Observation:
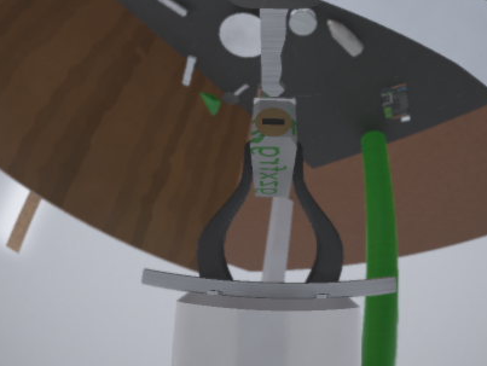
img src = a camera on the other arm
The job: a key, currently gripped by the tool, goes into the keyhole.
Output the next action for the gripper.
It's lined up and straight, so slide it straight in.
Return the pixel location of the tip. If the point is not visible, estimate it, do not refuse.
(273, 94)
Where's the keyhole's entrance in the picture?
(273, 121)
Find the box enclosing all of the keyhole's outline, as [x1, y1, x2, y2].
[261, 118, 284, 125]
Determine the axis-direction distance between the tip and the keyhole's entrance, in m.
0.0146
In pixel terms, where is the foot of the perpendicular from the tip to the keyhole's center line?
(273, 94)
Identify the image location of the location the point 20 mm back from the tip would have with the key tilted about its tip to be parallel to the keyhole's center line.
(274, 44)
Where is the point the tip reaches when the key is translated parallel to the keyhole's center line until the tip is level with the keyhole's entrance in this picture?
(273, 121)
